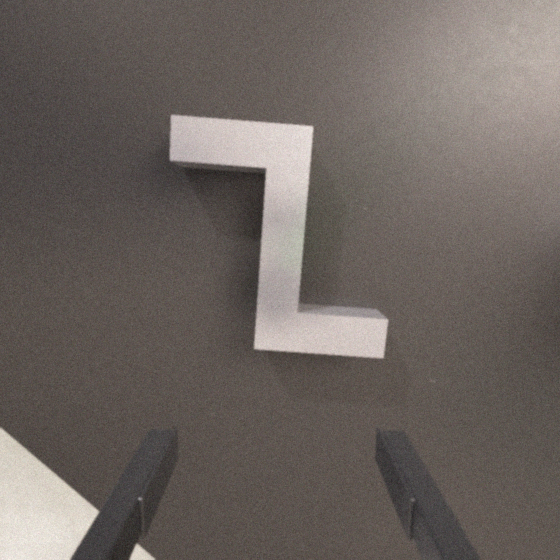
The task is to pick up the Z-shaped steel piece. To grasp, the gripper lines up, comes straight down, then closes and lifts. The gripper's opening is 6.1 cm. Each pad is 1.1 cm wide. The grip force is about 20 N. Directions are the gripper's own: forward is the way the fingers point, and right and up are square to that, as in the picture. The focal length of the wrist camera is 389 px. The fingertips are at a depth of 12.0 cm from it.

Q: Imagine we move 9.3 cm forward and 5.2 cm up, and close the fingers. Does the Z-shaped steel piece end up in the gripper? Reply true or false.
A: true
